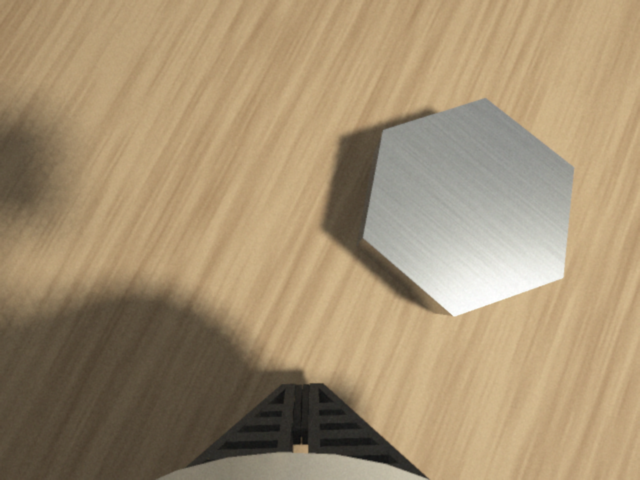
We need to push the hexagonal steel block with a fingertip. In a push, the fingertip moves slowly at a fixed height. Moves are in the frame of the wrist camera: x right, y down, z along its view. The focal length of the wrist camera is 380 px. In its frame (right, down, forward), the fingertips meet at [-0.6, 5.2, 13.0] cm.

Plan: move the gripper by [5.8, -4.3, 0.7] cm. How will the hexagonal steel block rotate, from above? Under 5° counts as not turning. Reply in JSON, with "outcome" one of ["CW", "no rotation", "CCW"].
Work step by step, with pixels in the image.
The push goes from [302, 390] to [462, 264].
In the image, it goes mostly right.
The center of mass is at [458, 209].
The push's line passes below the center of mass.
Pushing right, below the center of mass, turns it counterclockwise.
Answer: {"outcome": "CCW"}
